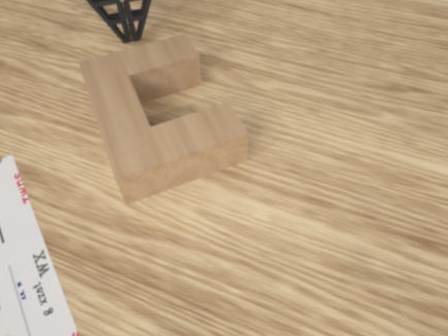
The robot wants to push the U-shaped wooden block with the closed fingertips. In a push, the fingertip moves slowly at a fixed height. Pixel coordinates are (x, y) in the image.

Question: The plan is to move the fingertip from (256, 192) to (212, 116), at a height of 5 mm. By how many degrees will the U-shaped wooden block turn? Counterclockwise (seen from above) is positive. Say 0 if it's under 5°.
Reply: 19

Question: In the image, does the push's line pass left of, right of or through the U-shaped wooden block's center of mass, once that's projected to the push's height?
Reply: Right of it

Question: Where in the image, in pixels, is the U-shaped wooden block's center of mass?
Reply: (150, 112)

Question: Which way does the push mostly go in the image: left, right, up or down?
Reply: up
